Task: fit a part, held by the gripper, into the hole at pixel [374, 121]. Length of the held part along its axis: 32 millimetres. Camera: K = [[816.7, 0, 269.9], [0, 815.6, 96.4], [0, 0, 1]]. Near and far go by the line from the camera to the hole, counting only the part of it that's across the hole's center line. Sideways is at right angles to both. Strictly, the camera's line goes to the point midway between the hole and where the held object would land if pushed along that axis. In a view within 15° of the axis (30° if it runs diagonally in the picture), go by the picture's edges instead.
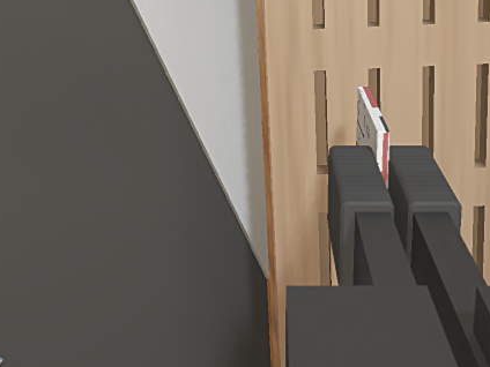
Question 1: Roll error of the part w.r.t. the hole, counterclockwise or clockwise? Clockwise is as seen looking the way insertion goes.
clockwise
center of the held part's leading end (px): (361, 140)
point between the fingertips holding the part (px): (377, 185)
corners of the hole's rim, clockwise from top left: (368, 68), (380, 68), (381, 172), (369, 172)
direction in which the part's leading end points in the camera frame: [-0.01, -0.26, 0.97]
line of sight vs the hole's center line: 18°
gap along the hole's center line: 9.5 mm
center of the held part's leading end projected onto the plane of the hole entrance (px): (356, 127)
